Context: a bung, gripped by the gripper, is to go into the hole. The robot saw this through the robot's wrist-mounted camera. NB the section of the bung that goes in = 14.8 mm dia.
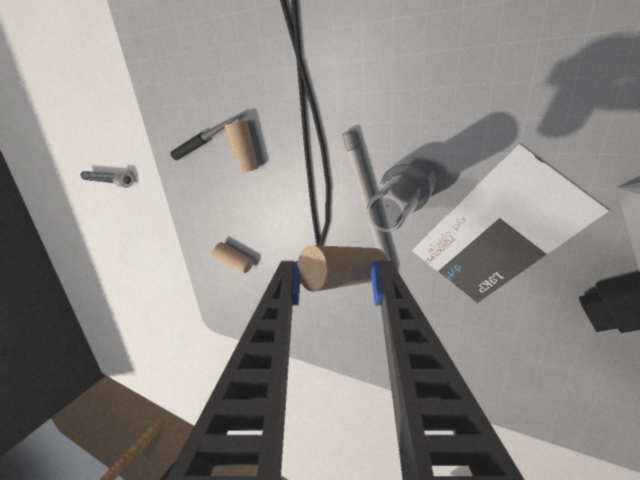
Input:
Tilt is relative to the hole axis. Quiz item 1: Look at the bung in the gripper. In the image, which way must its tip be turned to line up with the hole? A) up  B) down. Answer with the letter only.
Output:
A
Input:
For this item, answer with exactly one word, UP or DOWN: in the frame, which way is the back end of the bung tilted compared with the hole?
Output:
UP
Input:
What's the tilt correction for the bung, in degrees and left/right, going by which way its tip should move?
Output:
25° left
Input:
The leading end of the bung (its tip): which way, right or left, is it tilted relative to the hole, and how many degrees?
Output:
Right, 25°
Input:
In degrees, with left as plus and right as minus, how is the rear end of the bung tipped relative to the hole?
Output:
+25°
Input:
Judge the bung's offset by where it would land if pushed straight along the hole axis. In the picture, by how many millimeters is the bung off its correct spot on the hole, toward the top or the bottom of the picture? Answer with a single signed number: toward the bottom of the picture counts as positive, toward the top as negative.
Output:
+11 mm
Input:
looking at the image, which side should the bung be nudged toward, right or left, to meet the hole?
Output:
left
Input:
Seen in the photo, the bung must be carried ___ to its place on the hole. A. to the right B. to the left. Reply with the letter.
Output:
B
